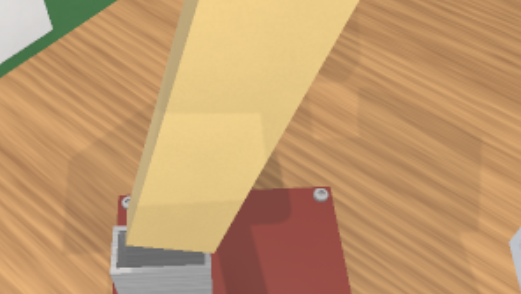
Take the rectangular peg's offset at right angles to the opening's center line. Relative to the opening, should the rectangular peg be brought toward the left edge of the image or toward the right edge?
It should be brought toward the left edge.

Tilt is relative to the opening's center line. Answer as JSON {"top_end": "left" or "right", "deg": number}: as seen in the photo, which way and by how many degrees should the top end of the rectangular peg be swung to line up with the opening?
{"top_end": "left", "deg": 16.6}

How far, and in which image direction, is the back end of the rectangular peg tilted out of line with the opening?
16.6° to the right

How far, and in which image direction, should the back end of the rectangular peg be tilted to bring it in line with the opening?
16.6° to the left
